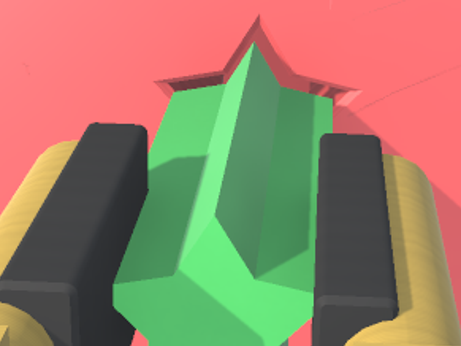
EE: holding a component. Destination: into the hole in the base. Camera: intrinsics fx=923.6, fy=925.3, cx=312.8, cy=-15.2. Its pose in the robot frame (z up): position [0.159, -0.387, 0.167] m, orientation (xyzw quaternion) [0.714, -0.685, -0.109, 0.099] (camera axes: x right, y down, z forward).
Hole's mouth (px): (257, 117)
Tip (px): (252, 119)
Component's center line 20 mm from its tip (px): (238, 192)
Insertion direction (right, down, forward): [0.02, -0.29, 0.96]
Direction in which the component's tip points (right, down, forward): [0.02, -0.29, 0.96]
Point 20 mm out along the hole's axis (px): (243, 188)
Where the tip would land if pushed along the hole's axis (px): (253, 114)
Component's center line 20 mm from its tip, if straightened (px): (238, 192)
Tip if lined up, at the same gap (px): (256, 122)
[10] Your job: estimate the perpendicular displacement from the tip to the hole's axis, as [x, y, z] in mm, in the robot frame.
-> [-0.4, -0.5, 0.0]
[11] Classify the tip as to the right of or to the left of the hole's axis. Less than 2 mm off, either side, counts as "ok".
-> ok
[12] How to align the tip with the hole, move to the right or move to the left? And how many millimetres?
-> 0.6 mm right
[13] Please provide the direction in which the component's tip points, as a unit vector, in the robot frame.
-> [0.00, 0.00, -1.00]
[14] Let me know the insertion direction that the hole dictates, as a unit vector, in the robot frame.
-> [0.00, 0.00, -1.00]
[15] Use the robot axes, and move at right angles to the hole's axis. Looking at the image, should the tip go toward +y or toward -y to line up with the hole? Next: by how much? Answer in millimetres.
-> 0.5 mm -y
